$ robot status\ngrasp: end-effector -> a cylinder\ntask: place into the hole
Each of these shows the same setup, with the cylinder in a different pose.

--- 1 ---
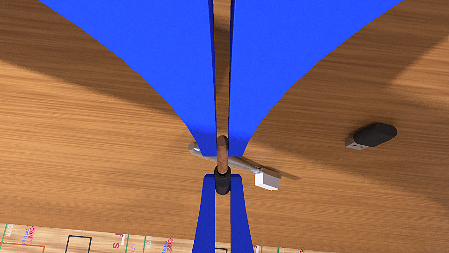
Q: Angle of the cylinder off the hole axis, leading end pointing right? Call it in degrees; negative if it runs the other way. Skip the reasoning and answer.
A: 0

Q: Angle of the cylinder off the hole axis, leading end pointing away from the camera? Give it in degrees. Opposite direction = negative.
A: 0

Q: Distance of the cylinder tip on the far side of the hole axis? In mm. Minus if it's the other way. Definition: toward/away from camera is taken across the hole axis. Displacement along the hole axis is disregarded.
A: 0.0

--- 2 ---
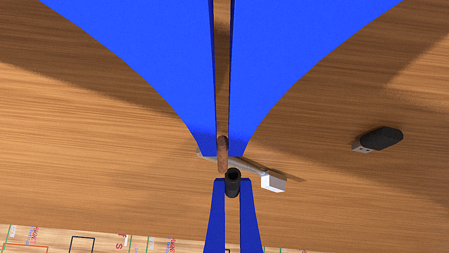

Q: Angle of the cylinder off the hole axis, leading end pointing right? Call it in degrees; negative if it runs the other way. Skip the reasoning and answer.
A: 0

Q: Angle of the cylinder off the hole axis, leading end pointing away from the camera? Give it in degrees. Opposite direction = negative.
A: 0

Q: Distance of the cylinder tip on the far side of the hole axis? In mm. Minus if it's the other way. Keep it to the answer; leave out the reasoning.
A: 0.4

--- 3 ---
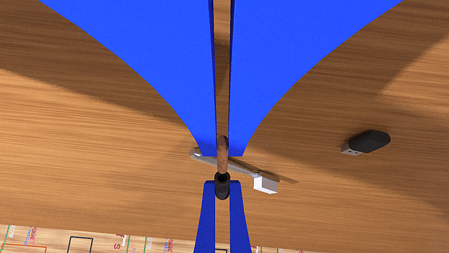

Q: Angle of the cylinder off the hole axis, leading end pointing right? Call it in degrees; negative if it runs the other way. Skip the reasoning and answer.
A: 0

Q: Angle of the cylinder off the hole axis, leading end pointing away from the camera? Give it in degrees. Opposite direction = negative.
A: 0

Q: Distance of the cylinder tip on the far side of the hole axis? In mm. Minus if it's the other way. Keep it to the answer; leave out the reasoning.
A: -0.1

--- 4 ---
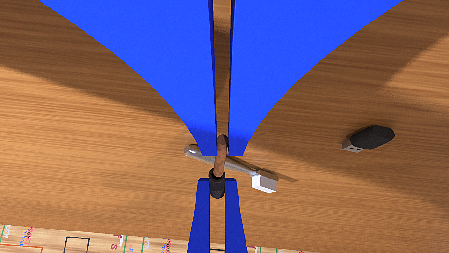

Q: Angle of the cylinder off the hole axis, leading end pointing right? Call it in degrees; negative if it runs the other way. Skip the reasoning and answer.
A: -4

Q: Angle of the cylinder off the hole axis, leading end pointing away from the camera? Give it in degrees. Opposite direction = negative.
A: -3

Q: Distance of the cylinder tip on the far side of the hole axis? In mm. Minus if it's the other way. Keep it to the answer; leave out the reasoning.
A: 0.9

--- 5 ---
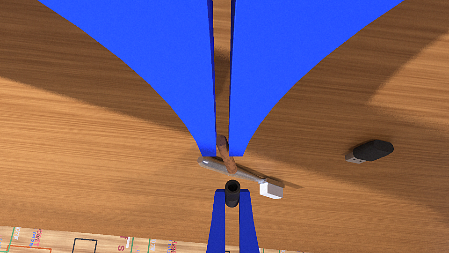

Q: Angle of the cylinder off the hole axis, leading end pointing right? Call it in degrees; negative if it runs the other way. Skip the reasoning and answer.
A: 9

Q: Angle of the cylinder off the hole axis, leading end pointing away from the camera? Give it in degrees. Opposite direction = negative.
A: 0

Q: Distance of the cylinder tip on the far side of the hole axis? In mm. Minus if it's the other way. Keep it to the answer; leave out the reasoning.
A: 1.0

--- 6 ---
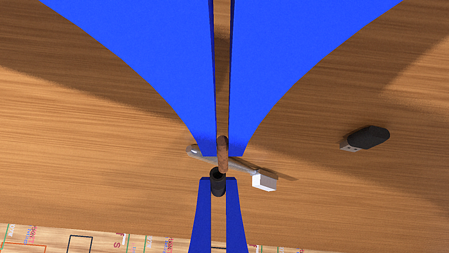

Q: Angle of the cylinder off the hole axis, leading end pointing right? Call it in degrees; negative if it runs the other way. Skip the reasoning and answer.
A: 0

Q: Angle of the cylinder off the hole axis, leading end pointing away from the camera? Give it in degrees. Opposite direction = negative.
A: 0

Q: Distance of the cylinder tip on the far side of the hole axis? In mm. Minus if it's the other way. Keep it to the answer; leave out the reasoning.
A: -0.3

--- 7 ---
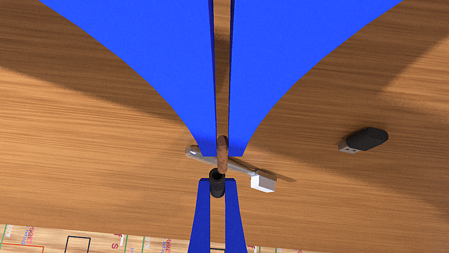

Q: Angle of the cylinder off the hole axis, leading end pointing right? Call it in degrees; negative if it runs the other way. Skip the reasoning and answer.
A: 0

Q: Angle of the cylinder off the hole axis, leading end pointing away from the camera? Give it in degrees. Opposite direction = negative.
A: 0

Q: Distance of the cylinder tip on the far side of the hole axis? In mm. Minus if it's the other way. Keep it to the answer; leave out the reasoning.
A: -0.1
